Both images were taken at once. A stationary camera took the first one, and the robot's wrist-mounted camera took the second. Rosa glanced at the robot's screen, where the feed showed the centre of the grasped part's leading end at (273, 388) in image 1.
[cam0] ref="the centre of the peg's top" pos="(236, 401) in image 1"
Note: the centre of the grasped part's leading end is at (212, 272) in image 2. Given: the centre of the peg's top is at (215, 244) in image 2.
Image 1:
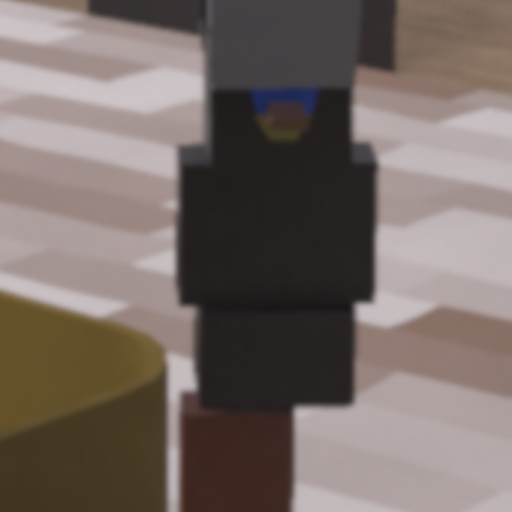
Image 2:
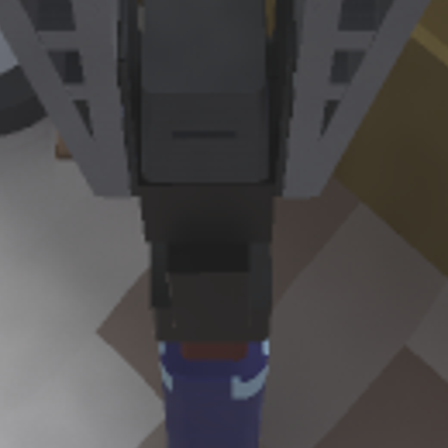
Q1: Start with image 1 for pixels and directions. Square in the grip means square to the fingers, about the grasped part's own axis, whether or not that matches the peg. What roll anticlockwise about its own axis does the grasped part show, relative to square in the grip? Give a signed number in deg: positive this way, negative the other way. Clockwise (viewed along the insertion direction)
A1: 0
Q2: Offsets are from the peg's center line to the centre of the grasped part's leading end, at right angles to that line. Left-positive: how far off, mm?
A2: -4.5 mm
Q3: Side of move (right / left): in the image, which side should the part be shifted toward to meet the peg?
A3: Left
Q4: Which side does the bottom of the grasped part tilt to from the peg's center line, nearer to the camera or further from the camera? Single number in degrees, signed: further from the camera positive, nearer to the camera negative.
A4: 1
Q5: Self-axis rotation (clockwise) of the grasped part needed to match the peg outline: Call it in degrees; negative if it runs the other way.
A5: 1
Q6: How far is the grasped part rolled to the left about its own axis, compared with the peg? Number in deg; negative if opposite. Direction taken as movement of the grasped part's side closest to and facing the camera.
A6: -1
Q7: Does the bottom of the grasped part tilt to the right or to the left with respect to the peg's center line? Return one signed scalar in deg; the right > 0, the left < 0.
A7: 0
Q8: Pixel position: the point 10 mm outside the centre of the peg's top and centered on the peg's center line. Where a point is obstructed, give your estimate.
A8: (237, 325)
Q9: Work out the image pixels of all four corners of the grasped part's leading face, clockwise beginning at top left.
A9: (192, 370), (343, 367), (356, 408), (199, 411)
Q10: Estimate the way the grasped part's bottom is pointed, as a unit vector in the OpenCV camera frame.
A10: [-0.02, 0.97, 0.26]
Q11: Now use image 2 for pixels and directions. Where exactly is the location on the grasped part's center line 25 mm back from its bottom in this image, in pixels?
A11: (209, 192)
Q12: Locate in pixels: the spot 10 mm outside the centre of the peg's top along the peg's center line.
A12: (215, 214)
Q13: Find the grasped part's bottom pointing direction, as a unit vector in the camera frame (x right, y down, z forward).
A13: [0.02, 0.46, 0.89]
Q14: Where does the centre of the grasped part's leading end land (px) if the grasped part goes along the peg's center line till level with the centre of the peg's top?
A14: (211, 277)
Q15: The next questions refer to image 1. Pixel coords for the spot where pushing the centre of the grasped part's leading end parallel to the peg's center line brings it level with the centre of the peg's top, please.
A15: (272, 401)
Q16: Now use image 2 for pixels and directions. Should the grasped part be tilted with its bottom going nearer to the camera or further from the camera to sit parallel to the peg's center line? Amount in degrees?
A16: 0°
